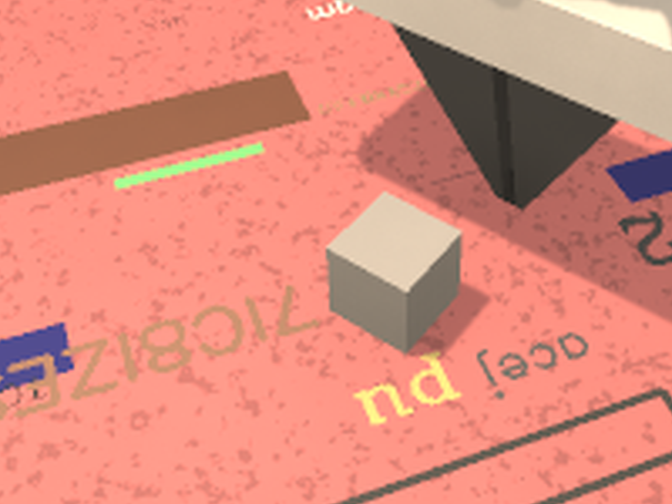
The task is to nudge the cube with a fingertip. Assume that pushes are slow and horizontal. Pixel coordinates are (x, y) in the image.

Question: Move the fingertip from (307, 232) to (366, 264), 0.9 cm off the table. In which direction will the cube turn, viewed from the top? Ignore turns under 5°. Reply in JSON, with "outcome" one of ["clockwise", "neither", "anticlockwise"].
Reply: {"outcome": "neither"}

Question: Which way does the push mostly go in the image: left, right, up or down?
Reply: right
